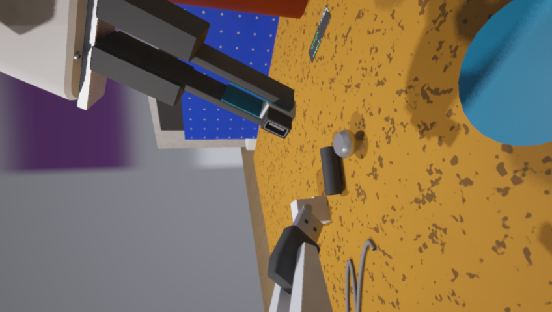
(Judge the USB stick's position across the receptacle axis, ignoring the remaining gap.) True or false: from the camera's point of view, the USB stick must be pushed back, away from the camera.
False

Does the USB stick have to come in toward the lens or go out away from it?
in

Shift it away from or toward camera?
Toward

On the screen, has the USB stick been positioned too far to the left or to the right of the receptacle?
It has been positioned too far to the right.

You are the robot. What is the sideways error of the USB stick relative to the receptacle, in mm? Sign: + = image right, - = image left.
+20 mm

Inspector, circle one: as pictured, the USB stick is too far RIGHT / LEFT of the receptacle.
Right

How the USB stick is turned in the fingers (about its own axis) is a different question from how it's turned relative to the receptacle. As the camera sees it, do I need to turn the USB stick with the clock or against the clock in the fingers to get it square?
against

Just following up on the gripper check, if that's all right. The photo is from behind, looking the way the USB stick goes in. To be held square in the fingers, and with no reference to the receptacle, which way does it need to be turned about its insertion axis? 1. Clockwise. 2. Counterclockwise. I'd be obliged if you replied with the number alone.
2

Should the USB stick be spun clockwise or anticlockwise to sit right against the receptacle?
anticlockwise

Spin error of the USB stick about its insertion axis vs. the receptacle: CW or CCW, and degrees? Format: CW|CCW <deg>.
CW 11

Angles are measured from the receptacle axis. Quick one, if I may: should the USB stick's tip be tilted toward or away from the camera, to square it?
Away

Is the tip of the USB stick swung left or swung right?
It's swung right.

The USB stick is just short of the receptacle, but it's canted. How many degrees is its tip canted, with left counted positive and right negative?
-20°
